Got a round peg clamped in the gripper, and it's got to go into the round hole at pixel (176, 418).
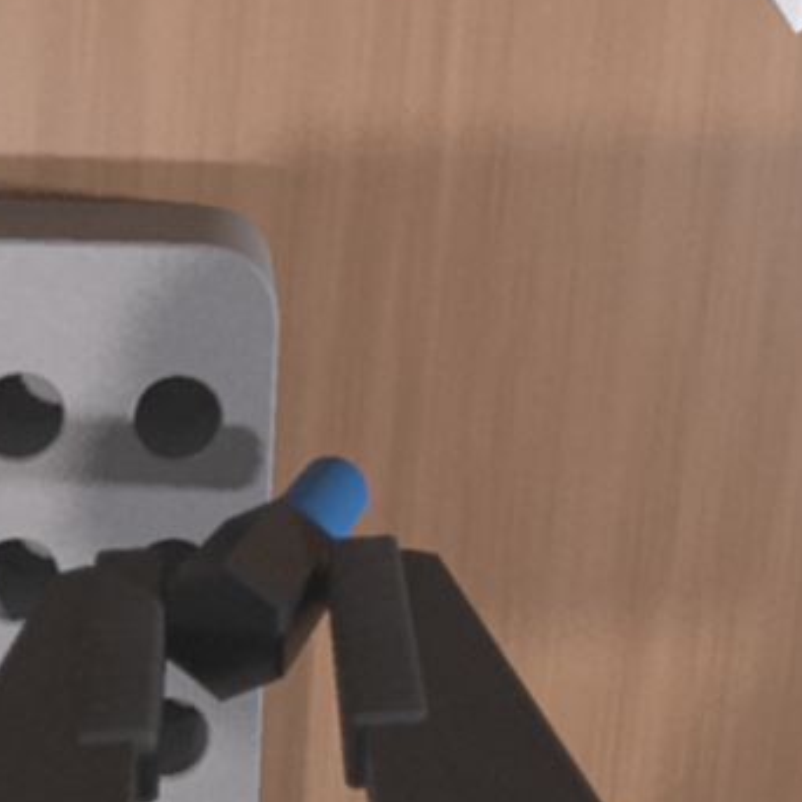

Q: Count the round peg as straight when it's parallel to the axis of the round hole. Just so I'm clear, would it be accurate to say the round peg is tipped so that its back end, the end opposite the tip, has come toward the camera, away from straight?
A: Yes
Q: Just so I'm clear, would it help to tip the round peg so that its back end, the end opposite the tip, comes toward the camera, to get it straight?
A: No
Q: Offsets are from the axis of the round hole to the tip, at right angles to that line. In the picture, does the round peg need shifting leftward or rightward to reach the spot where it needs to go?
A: It needs shifting leftward.
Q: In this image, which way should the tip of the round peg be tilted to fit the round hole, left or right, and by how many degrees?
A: Left, 21 degrees
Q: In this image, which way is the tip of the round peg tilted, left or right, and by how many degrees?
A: Right, 21 degrees
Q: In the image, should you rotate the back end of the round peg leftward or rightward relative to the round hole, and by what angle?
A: Rightward, 21°
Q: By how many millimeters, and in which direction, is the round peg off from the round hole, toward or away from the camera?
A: 5.7 mm away from the camera
